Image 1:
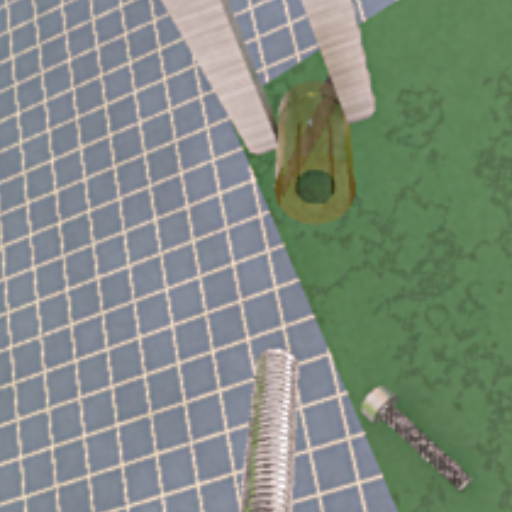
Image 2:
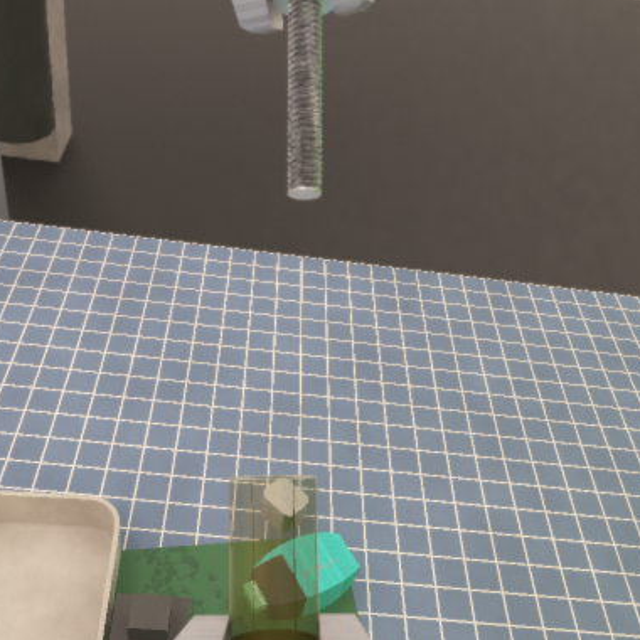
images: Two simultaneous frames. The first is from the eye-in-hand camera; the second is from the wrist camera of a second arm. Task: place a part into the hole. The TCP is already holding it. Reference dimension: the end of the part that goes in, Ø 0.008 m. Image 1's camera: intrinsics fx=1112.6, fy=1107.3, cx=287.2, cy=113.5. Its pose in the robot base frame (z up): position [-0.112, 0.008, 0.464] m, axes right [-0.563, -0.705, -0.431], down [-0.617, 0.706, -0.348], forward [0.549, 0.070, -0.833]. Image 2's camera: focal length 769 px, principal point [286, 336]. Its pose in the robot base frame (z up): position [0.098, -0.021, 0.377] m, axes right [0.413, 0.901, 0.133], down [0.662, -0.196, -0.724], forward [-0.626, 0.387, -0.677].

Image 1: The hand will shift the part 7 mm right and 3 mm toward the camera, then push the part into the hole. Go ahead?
Yes. It's already straight, so go ahead.
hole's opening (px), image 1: [315, 188]
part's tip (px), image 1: [276, 365]
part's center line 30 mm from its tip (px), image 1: [267, 483]
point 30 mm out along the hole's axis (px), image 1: [316, 256]
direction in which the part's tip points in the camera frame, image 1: [0.04, -0.40, 0.92]
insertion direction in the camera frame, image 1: [0.02, -0.40, 0.92]
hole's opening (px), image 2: [272, 477]
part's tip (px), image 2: [304, 195]
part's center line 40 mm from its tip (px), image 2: [305, 26]
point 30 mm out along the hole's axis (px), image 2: [271, 338]
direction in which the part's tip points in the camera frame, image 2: [-0.01, 0.99, -0.12]
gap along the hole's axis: 62 mm
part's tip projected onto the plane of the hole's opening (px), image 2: [309, 476]
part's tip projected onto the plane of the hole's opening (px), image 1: [283, 201]
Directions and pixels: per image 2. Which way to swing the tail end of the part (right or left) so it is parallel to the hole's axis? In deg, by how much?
left, 1°
